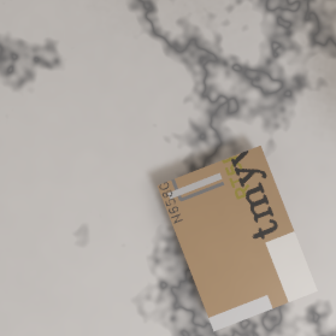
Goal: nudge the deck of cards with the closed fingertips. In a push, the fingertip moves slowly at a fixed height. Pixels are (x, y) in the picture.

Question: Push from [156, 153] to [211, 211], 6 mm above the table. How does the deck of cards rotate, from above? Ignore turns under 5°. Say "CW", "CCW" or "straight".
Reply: straight
